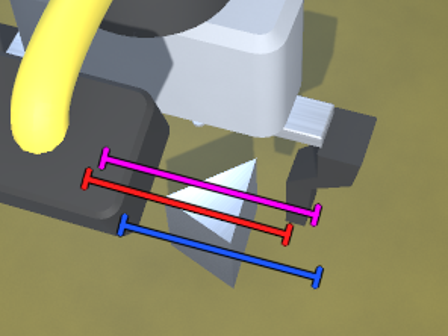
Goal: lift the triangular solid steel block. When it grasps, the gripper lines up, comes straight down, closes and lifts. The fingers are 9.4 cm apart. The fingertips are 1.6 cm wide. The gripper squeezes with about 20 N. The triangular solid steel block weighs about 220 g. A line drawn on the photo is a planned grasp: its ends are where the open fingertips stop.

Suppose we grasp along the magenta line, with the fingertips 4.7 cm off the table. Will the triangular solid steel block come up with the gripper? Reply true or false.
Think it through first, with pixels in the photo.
Open fingertips: (103, 158) and (316, 215)
Way in: clear.
Between the pads: nothing. They close 0.7 cm short of it.
Answer: false
